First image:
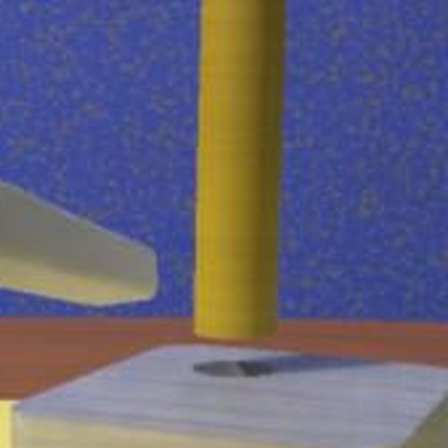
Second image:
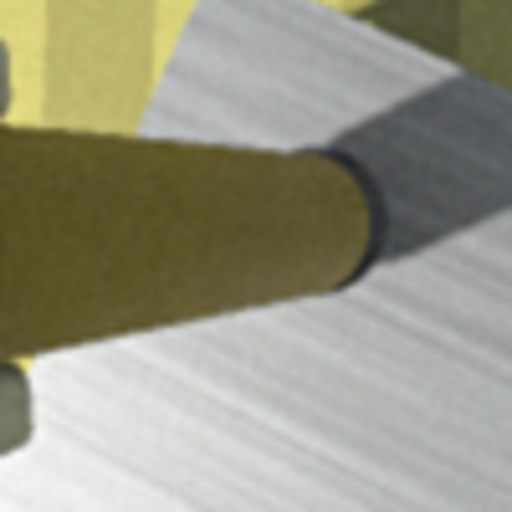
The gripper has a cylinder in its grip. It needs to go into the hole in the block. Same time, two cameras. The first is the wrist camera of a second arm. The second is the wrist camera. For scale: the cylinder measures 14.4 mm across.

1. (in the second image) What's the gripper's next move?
It's lined up and straight, so slide it straight in.
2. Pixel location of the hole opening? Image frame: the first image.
(235, 368)
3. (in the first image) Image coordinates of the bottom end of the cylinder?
(235, 332)
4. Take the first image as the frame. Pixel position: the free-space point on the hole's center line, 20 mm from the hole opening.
(237, 257)
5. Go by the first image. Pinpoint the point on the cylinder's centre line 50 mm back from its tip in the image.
(243, 49)
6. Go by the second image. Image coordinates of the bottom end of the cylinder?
(297, 225)
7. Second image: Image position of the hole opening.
(314, 221)
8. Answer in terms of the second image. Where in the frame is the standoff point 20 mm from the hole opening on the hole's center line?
(262, 224)
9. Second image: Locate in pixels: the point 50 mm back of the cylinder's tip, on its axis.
(126, 235)
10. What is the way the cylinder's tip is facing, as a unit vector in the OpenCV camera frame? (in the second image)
[0.30, -0.08, 0.95]
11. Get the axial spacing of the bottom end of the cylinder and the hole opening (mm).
6.6 mm
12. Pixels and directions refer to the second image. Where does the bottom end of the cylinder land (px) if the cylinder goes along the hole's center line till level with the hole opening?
(313, 224)
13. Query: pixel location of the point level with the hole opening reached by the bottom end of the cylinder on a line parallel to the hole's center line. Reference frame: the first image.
(234, 369)
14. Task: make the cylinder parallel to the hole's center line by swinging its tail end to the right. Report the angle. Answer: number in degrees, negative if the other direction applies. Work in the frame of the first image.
0
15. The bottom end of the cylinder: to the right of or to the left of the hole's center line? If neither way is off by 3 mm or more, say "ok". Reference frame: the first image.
ok
